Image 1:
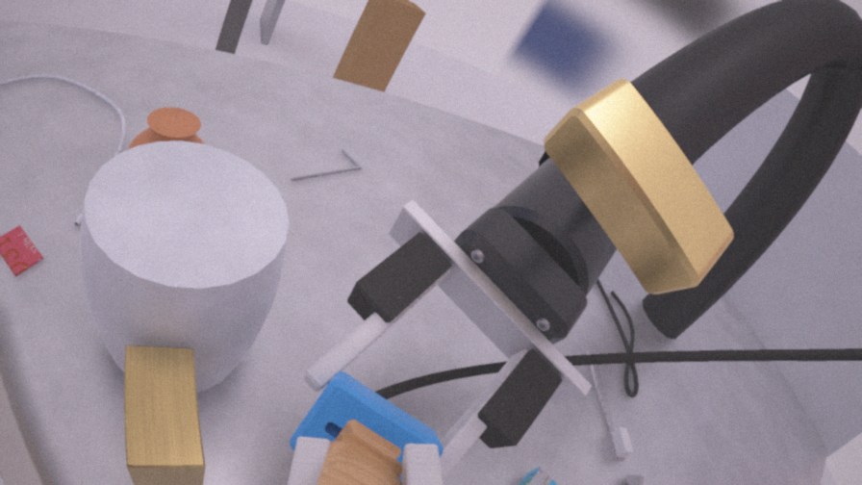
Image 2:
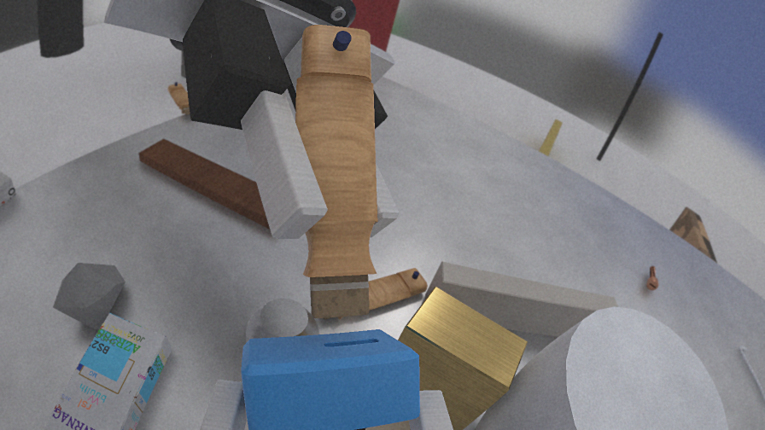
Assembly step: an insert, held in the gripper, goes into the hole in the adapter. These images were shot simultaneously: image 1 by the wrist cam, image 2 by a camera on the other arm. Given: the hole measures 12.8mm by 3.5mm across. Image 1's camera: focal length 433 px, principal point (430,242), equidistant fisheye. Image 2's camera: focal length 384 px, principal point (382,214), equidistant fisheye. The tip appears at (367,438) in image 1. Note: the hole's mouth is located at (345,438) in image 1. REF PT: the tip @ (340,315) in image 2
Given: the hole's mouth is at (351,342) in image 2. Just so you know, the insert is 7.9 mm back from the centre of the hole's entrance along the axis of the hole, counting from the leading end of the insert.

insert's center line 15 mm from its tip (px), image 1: (366,457)
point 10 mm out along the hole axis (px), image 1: (343,450)
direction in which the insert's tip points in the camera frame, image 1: [-0.13, 0.14, 0.98]
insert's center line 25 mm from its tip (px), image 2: (336,199)
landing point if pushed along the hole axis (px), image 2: (342,350)
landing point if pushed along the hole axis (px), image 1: (367,429)
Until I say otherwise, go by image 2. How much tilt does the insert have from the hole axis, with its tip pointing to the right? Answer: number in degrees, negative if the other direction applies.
0.0
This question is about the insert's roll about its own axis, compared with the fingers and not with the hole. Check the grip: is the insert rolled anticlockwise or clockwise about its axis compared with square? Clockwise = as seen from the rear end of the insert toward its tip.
clockwise
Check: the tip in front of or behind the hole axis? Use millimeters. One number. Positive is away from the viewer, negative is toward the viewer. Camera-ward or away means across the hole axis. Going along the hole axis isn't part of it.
-6.3
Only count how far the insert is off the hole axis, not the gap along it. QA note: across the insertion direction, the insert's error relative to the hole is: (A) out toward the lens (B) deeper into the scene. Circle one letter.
A
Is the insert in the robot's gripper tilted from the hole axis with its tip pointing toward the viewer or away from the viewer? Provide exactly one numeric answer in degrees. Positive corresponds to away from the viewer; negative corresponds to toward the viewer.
-0.2
